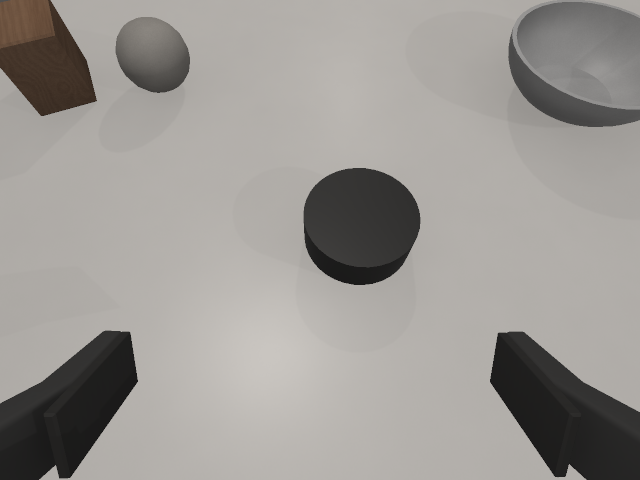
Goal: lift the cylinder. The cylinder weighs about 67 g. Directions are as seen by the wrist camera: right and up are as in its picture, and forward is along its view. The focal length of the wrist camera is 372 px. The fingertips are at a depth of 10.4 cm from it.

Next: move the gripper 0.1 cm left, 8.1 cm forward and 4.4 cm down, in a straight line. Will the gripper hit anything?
Yes

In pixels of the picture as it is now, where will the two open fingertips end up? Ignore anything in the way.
[214, 393] and [414, 393]

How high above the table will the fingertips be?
-0.6 cm
